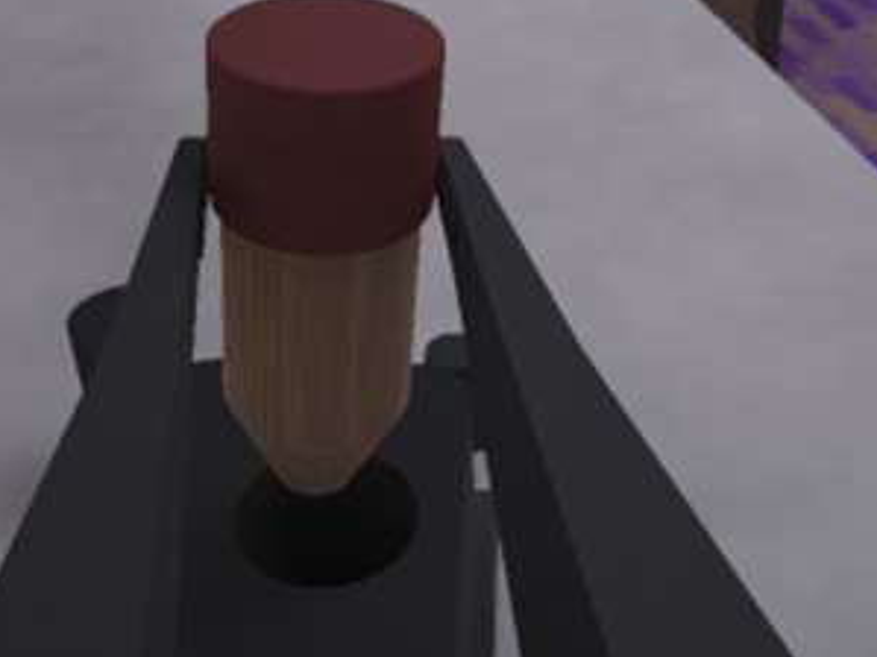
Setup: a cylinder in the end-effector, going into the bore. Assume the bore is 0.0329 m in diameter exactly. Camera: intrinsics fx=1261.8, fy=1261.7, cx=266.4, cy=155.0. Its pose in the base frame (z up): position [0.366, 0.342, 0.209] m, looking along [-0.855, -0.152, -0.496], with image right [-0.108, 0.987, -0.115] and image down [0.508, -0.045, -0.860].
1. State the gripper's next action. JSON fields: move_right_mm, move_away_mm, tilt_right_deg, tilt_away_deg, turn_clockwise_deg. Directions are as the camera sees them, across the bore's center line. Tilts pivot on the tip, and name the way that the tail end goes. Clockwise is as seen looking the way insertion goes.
{"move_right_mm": 0.8, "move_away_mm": 1.7, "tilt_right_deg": -7, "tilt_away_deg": 0, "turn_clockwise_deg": 0}
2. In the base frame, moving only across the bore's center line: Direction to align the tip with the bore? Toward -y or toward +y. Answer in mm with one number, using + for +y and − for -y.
+0.5
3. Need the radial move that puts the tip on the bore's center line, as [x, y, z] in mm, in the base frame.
[-1.8, 0.5, 0.0]
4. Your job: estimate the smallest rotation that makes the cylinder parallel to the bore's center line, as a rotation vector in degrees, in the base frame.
[7, 1, 0]
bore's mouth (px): [325, 514]
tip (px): [314, 467]
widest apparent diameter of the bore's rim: 186 px
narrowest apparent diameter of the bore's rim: 139 px
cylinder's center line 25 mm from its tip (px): [317, 351]
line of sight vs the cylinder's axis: 46 degrees
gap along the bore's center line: 12.9 mm
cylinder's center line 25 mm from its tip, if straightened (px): [299, 352]
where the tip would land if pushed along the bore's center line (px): [321, 521]
